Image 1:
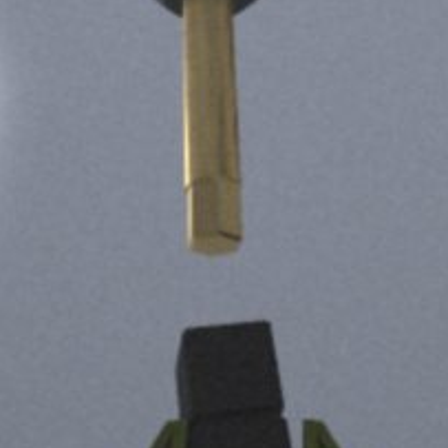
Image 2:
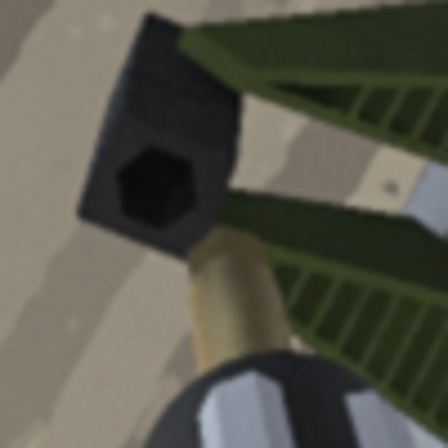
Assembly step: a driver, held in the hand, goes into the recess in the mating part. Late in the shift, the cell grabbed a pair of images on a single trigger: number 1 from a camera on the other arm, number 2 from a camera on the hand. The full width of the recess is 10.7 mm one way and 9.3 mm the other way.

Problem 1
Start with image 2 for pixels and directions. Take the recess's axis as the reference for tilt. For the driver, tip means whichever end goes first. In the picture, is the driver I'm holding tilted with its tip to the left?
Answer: Yes
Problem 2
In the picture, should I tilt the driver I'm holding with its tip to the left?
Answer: No
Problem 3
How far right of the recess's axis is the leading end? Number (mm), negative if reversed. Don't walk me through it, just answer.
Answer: 9
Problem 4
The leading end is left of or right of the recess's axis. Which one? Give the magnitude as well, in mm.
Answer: 9 mm right
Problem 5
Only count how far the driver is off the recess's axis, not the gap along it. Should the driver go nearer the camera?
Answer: Yes
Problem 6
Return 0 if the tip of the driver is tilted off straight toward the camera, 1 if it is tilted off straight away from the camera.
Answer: 1
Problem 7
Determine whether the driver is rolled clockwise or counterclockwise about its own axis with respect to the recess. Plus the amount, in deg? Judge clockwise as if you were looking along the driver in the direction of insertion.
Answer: 3° counterclockwise
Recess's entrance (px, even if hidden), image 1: (221, 345)
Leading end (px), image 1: (215, 246)
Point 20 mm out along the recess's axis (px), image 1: (206, 231)
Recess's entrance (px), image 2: (156, 188)
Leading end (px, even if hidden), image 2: (226, 265)
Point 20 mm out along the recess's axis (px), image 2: (143, 257)
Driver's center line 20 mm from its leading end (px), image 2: (241, 336)
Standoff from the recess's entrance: 12 mm
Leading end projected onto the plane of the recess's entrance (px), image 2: (230, 223)
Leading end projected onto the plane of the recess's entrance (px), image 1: (224, 317)
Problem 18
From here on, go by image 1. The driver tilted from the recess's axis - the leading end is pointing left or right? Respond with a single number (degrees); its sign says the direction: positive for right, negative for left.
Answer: -6
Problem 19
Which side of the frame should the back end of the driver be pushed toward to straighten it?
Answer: Left
